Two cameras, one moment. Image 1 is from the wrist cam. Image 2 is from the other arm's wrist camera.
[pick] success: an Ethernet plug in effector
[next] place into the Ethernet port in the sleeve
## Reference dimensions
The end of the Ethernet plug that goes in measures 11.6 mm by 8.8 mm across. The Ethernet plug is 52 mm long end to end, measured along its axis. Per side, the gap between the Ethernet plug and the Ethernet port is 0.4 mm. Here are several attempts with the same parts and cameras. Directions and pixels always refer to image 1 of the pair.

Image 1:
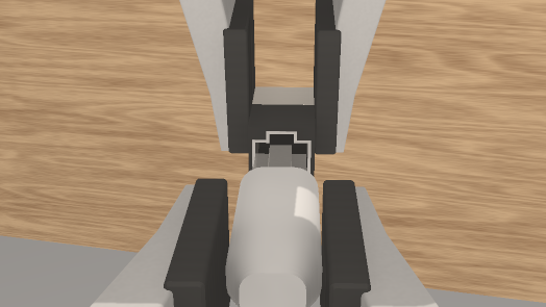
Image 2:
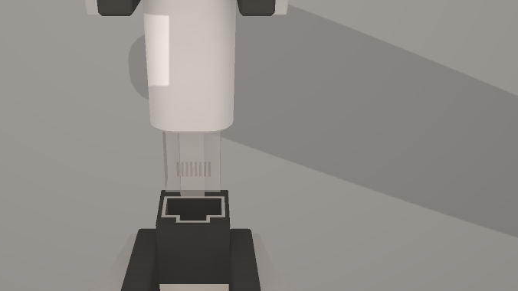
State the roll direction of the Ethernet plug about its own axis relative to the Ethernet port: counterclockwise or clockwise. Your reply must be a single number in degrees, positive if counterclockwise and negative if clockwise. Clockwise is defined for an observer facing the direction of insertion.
0
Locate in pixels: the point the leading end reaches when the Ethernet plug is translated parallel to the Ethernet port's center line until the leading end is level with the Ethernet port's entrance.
[281, 157]
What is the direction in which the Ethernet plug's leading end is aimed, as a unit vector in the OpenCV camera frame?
[0.00, -0.40, 0.92]

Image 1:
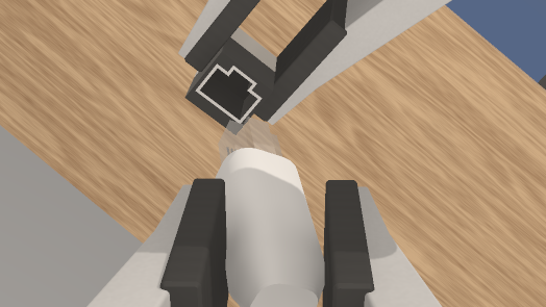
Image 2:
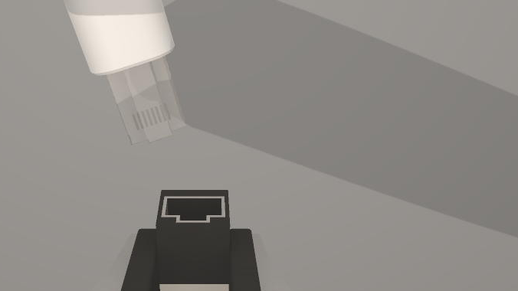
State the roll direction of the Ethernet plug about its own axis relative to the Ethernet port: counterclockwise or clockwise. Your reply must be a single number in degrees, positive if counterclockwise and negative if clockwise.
14
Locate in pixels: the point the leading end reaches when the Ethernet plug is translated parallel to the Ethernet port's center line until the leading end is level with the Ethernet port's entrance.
[252, 111]
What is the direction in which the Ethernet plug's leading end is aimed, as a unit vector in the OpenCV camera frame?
[-0.18, -0.56, 0.81]

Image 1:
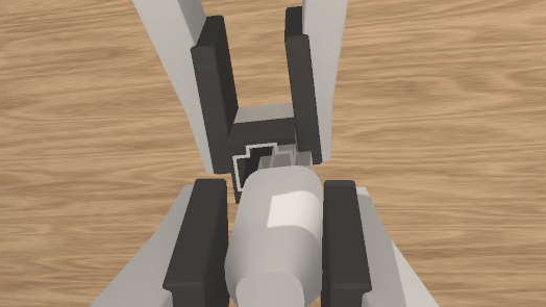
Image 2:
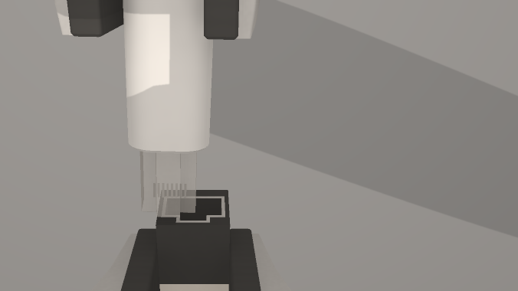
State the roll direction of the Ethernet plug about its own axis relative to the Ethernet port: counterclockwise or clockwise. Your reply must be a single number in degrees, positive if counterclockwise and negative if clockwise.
1
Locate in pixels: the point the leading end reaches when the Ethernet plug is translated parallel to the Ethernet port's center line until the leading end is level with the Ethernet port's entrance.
[287, 165]
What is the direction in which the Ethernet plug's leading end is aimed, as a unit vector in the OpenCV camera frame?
[0.04, -0.40, 0.91]
